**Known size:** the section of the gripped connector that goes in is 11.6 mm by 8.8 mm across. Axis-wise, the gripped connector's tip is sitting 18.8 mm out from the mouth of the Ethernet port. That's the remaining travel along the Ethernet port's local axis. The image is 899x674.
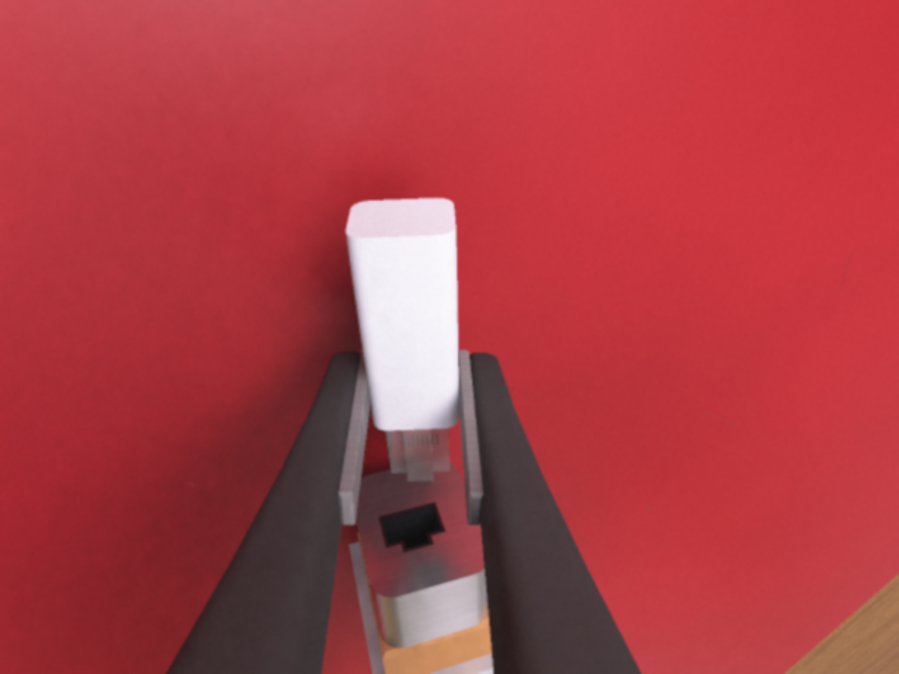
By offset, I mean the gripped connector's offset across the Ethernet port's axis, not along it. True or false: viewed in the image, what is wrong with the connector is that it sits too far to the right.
True
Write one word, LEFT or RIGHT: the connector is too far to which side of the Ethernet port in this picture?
RIGHT
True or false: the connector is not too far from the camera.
False
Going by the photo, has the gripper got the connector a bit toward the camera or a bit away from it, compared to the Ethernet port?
A bit away from the camera, 1.4 mm.
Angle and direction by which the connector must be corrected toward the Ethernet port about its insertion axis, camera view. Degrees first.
15° counterclockwise
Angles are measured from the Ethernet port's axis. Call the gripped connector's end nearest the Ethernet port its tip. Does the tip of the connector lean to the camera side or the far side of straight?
It leans to the far side, by 2°.
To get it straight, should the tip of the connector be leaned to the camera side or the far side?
Lean it 2° to the camera side.
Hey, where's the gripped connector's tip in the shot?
(420, 459)
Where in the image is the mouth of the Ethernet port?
(411, 524)
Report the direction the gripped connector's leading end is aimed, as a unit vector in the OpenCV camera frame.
[0.03, 0.79, 0.61]
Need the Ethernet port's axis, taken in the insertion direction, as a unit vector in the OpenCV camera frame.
[0.04, 0.81, 0.58]
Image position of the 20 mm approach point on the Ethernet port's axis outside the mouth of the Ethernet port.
(404, 462)
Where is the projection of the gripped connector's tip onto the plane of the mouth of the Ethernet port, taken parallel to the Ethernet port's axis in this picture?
(425, 517)
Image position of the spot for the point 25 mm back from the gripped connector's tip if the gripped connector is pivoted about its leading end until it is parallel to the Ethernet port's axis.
(412, 364)
